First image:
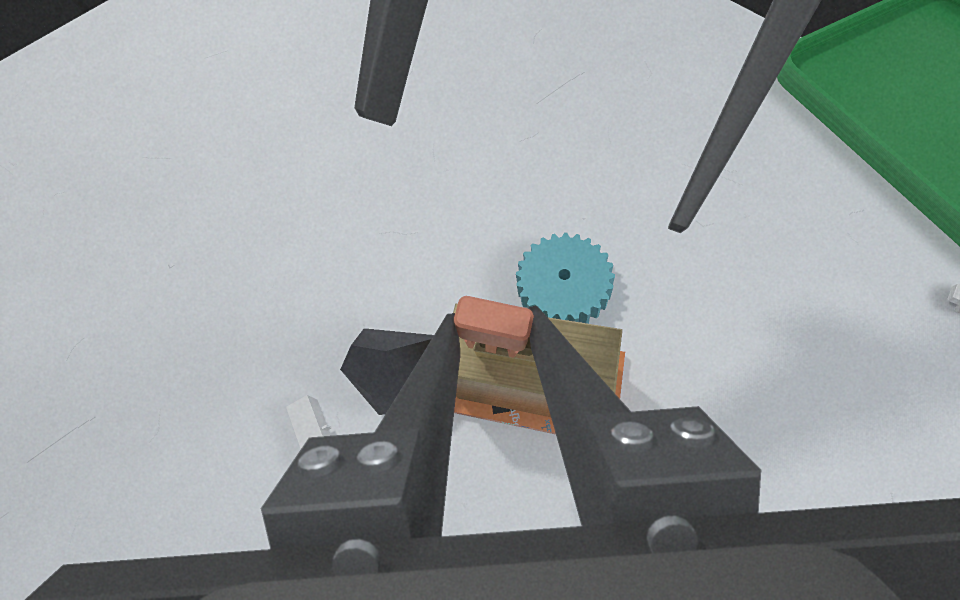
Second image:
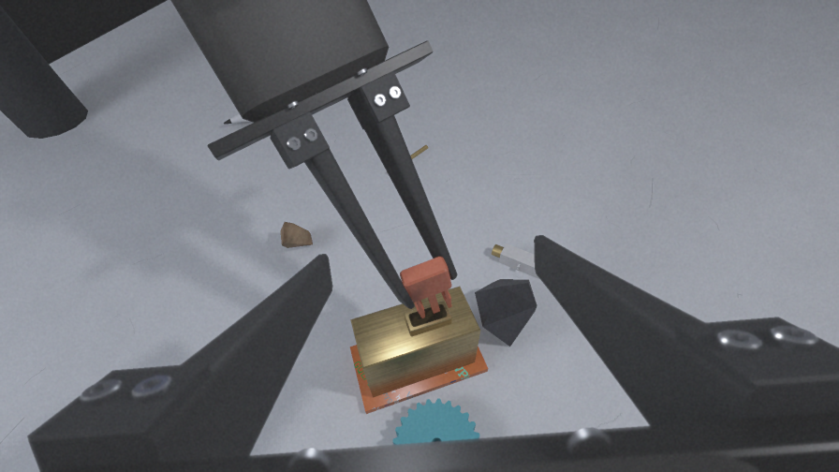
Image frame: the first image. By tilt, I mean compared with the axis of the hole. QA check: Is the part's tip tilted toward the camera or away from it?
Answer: The tip is tilted 8° away from the camera.

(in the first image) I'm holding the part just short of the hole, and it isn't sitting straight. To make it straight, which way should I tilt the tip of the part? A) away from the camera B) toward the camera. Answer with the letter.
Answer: B

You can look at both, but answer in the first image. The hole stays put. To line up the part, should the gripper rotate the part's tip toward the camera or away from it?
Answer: Rotate the tip 8° toward the camera.

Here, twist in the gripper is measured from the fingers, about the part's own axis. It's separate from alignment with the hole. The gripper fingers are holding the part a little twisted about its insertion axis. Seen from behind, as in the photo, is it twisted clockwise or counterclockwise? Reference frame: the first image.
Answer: Clockwise

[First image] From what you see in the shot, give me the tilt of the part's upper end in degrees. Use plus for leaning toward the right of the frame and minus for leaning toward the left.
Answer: 5°

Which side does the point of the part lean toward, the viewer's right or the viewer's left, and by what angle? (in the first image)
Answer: The viewer's left, 5°

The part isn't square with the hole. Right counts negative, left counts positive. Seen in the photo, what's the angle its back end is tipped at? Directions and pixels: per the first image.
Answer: -5°

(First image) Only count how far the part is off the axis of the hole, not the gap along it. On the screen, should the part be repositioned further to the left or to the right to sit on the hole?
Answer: It should be repositioned further to the right.

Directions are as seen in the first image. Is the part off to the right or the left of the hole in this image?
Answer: The left

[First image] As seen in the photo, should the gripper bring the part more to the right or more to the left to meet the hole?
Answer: It should bring it more to the right.
